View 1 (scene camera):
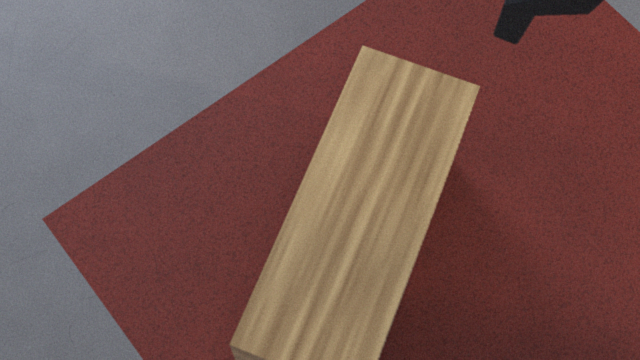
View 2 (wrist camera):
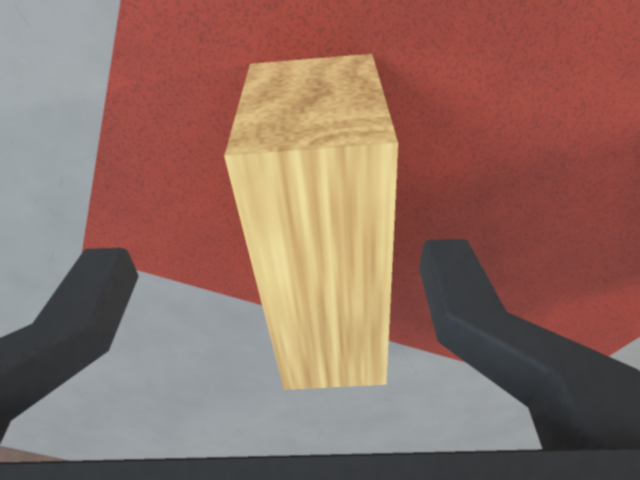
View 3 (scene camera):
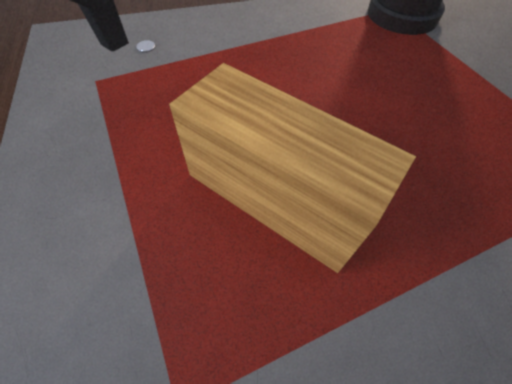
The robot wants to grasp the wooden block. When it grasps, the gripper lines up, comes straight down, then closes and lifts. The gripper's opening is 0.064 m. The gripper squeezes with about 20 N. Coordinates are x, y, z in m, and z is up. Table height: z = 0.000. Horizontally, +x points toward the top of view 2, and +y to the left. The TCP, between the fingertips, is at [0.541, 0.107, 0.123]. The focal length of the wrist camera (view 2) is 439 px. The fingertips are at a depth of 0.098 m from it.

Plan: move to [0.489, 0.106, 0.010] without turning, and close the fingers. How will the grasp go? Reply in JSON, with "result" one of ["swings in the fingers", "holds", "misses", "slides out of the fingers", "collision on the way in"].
{"result": "collision on the way in"}
